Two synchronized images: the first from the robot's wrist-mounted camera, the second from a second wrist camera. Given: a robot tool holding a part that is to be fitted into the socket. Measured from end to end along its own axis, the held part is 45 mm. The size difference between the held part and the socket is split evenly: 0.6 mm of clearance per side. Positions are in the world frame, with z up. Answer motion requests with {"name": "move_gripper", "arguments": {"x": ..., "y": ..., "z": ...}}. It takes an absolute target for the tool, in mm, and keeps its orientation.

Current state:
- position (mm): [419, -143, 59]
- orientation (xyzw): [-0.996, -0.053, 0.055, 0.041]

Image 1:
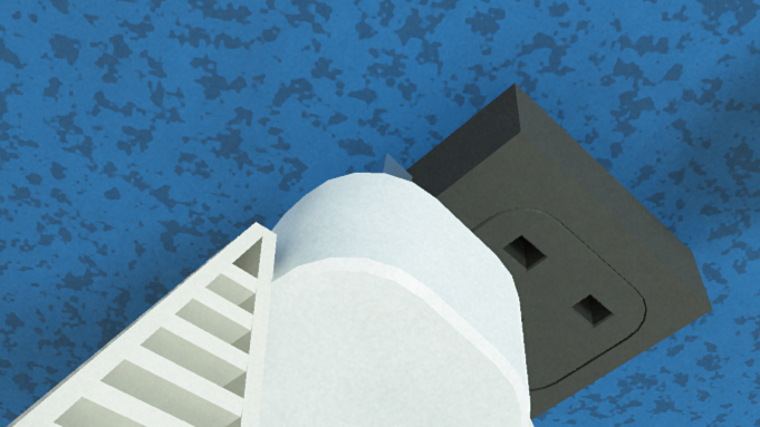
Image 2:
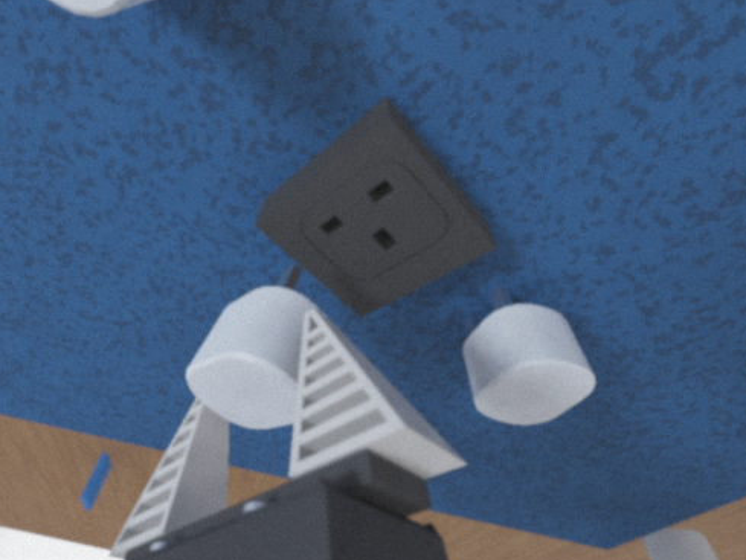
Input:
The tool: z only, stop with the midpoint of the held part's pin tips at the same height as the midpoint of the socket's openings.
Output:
{"name": "move_gripper", "arguments": {"x": 419, "y": -143, "z": 45}}
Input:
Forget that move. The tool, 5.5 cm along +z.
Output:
{"name": "move_gripper", "arguments": {"x": 419, "y": -143, "z": 114}}
